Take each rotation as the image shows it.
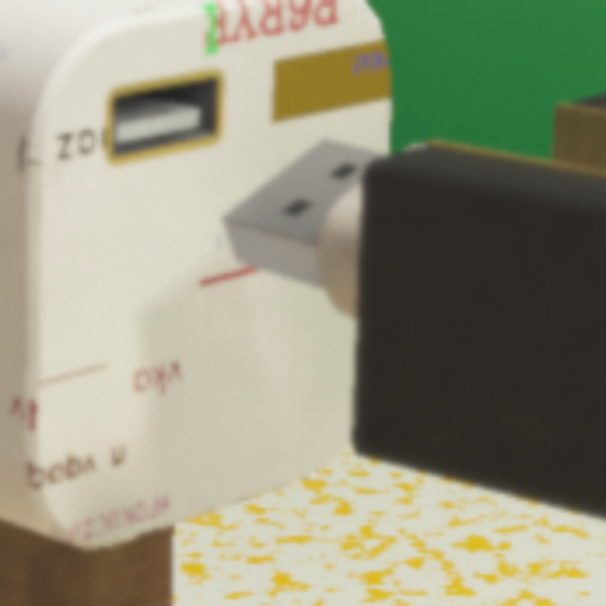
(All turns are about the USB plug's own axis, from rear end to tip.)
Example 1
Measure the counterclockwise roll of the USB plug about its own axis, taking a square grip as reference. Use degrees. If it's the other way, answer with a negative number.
+25

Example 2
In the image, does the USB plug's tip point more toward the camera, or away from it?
away

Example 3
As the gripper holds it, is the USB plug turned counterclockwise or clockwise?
counterclockwise
